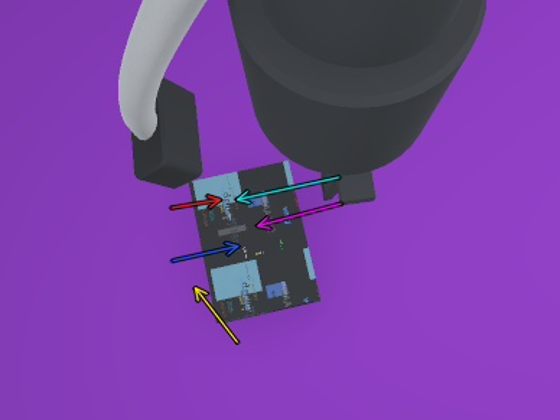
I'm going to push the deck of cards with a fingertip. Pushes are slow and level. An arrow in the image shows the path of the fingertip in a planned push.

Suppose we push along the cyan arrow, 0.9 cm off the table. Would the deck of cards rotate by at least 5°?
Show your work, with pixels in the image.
The push goes from (338, 177) to (237, 199).
In the image, it goes mostly left.
The center of mass is at (255, 242).
The push's line passes above the center of mass.
Pushing left, above the center of mass, turns it counterclockwise.
Answer: Yes.
